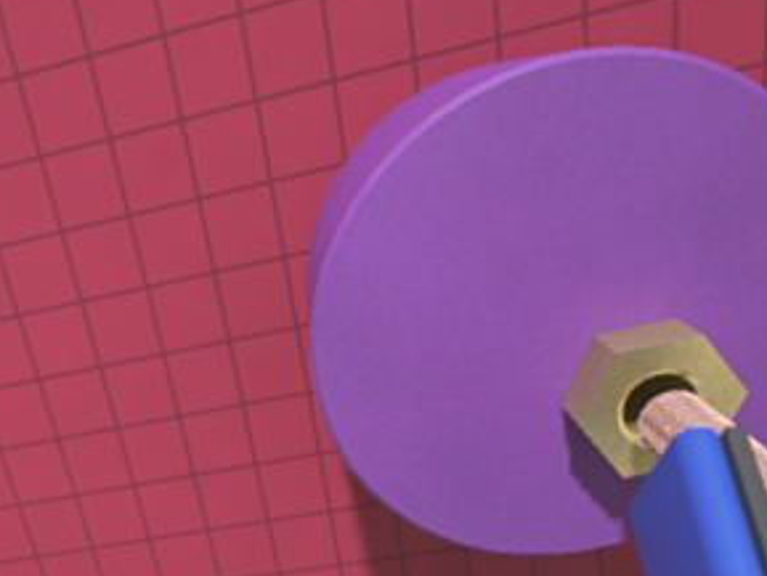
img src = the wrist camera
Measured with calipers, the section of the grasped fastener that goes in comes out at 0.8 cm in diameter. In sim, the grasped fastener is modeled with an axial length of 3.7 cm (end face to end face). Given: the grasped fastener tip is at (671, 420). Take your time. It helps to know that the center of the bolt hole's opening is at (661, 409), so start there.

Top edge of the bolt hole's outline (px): (671, 375)
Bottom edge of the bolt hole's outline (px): (653, 442)
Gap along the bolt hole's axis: 4 mm
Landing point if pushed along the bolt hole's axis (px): (659, 410)
